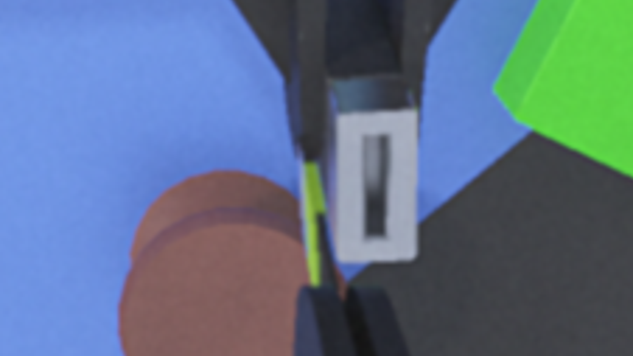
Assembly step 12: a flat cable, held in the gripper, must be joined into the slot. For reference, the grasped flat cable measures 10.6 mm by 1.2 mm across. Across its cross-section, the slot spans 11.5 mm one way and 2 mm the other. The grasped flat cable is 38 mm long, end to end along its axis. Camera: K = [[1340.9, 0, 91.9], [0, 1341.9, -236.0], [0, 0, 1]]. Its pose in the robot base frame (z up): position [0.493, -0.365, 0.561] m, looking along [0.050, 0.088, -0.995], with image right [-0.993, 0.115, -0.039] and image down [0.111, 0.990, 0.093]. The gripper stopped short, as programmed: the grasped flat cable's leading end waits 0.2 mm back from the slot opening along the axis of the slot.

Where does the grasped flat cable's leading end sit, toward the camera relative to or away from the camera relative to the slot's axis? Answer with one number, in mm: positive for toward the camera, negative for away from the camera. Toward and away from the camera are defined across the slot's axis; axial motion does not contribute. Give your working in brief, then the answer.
Tip at x=306, y=183, slot at x=377, y=188
Gap along the axis ≈ 0.2 mm
Pushed straight in, it lands at x=306, y=182
Its miss has a component of 20.9 px toward the camera
Scale that way ≈ 8.9 px/mm
Offset = 20.9 / 8.9 = 2.3 mm
Answer: 2.3
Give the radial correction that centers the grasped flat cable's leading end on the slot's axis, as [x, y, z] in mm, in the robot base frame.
[-6.4, 1.4, -0.4]
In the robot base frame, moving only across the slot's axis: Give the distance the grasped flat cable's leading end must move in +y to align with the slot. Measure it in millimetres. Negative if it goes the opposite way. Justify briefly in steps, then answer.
Move right ≈ 6.1 mm, along [-0.99, -0.13, 0.04]
Move away from the camera ≈ 2.4 mm, along [-0.14, 0.95, -0.28]
y: 6.1 × -0.13 + 2.4 × 0.95 = 1.5 mm
Answer: 1.5
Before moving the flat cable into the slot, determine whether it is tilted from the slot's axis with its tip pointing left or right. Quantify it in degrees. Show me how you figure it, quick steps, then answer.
Tip at x=306, y=183
10 mm back along its center line: x=321, y=262
If it were straight, that would be at x=322, y=262
The difference has a component of 1.0 px left
At about 11.96 px/mm, that's 1.0 / 11.96 = 0.1 mm
Its rear end leans asin(0.1 / 10) = 1° that way, so its tip points right
Answer: 1° right
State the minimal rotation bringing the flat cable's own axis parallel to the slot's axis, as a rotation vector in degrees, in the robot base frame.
[0, 0, 0]
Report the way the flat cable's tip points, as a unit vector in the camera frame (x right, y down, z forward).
[0.02, -0.37, 0.93]
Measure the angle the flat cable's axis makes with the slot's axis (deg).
0
